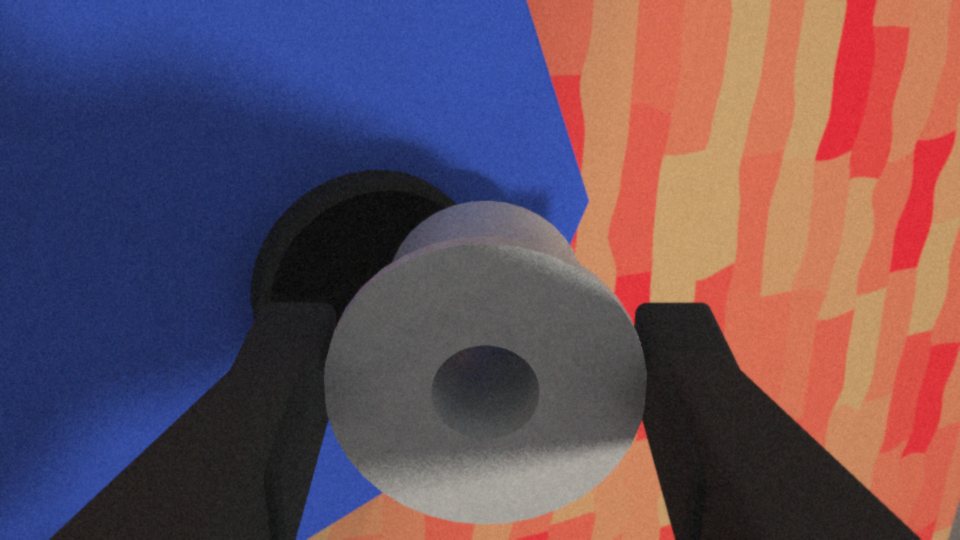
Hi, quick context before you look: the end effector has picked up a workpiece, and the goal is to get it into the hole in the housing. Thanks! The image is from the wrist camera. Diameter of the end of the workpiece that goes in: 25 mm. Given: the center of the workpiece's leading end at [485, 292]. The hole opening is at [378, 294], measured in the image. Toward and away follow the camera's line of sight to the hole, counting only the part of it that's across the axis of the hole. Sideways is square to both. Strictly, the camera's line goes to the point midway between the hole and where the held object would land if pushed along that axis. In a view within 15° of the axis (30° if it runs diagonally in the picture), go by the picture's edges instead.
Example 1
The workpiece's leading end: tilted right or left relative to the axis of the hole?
right
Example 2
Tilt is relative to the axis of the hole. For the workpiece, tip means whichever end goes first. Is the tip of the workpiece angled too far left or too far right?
Too far right
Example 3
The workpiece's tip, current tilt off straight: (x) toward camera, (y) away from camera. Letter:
y
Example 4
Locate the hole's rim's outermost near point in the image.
[307, 224]
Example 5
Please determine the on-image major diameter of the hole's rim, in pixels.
218
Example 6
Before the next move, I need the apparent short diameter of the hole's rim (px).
185
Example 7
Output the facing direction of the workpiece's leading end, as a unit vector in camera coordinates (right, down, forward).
[0.00, -0.40, 0.92]
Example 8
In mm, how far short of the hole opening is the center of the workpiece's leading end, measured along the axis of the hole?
8.0 mm
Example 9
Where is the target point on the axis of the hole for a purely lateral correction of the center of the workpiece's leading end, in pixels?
[399, 319]
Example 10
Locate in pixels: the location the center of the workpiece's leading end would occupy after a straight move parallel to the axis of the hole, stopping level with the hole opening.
[459, 269]
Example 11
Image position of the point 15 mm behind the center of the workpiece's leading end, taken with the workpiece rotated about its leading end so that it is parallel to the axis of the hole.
[541, 344]
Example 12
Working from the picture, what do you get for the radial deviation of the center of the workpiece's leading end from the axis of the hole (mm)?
11.8
